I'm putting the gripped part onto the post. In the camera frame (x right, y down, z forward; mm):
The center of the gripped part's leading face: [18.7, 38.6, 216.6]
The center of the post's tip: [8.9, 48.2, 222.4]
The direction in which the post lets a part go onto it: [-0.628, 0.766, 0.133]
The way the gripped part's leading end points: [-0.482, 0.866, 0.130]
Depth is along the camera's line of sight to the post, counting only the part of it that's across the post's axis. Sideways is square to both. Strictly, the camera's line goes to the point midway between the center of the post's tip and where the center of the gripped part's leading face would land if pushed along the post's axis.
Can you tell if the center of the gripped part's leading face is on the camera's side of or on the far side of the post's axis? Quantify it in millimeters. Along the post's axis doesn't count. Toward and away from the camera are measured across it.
Camera's side, 3.6 mm
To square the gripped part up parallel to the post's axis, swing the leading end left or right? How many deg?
Left, 10°
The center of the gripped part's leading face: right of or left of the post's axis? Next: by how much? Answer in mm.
Right, 2.2 mm
